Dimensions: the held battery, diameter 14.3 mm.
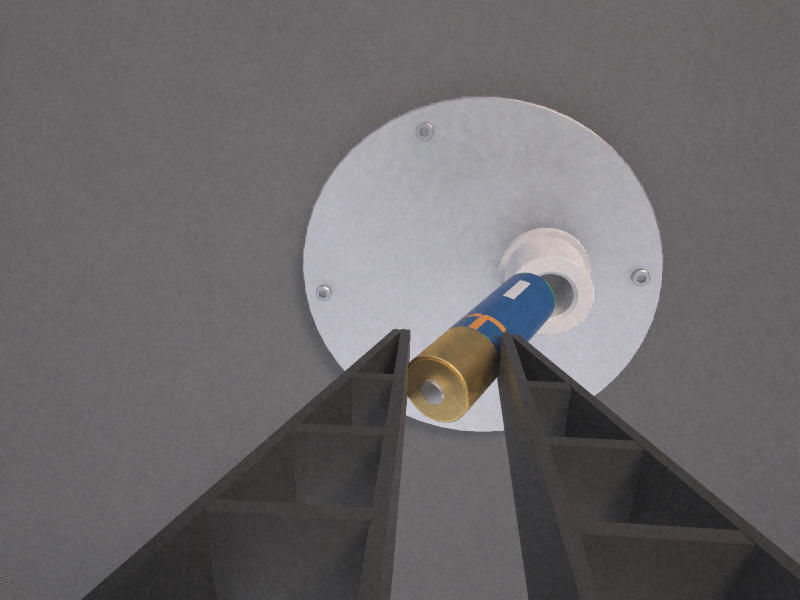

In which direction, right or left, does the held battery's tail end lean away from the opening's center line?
Left
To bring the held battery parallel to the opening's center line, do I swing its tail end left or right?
Right
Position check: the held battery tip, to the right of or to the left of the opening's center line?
Left
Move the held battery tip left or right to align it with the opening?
Right
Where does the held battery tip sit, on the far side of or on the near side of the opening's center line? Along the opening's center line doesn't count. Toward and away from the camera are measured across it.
Near side
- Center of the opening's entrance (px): [549, 297]
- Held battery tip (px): [528, 298]
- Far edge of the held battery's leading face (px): [532, 324]
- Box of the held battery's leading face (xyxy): [502, 272, 555, 324]
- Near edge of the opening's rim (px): [545, 275]
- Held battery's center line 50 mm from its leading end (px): [434, 390]
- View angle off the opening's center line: 24°
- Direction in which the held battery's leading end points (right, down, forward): [0.53, -0.35, 0.78]
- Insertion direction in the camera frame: [0.15, -0.39, 0.91]
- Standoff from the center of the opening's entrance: 32.8 mm
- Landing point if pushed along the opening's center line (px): [522, 256]
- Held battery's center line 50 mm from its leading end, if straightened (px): [543, 408]
